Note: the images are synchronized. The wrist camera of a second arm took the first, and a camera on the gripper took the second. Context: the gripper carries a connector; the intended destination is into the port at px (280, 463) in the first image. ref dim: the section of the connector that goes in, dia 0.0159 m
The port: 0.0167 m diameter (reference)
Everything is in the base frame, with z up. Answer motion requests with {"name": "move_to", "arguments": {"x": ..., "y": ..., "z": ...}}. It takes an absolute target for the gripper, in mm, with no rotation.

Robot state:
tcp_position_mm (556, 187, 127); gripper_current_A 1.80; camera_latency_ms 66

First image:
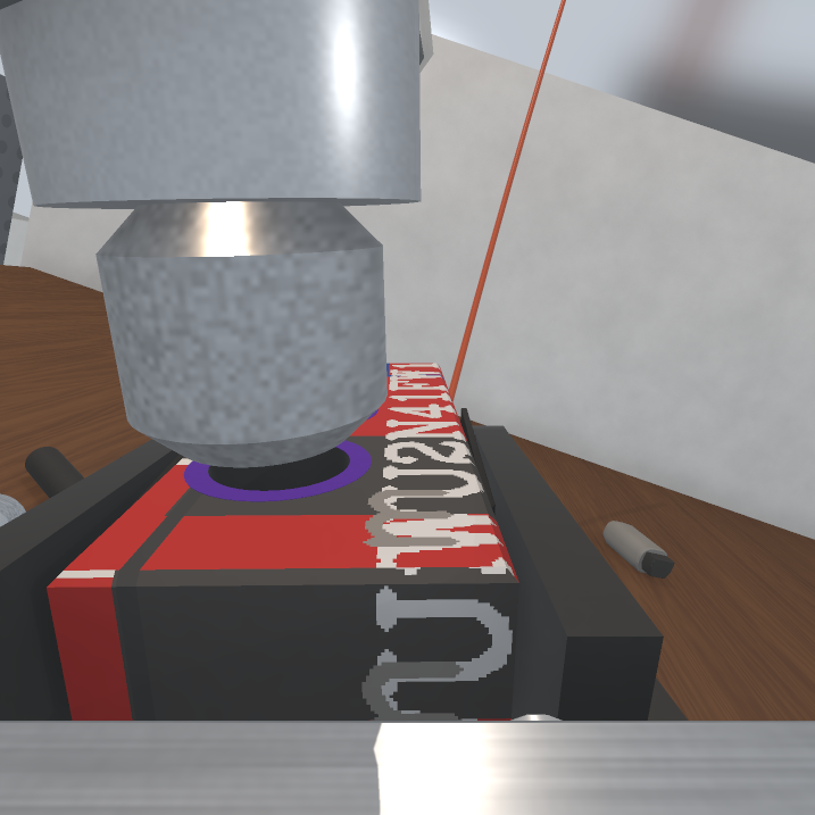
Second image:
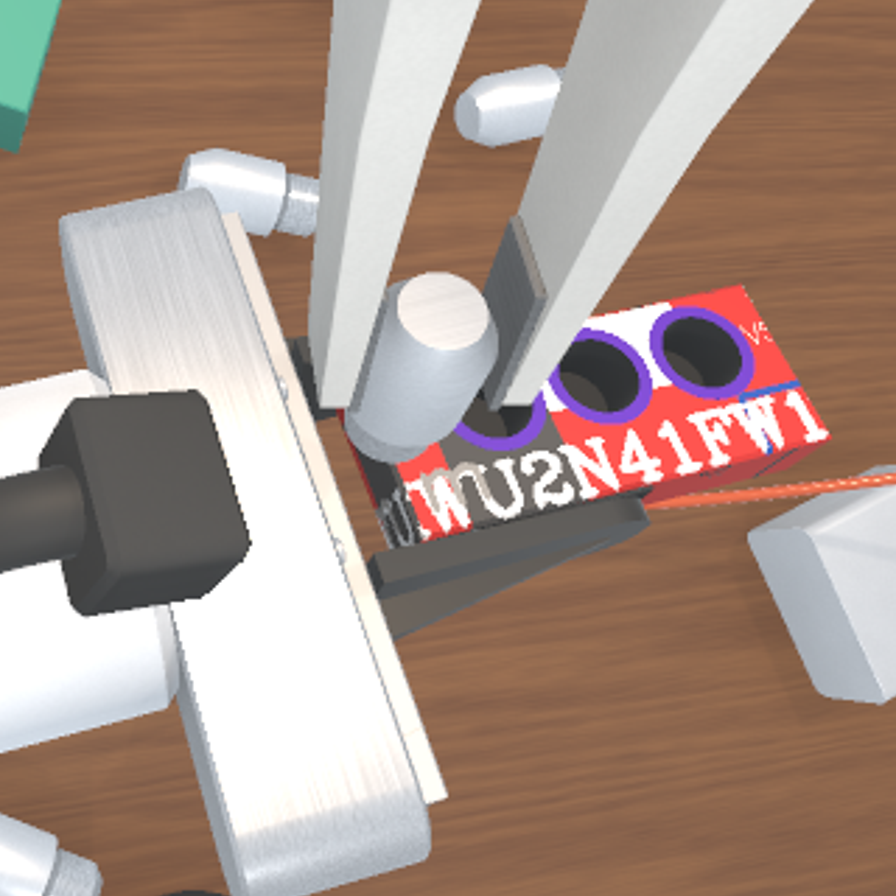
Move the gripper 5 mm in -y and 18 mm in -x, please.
{"name": "move_to", "arguments": {"x": 538, "y": 182, "z": 127}}
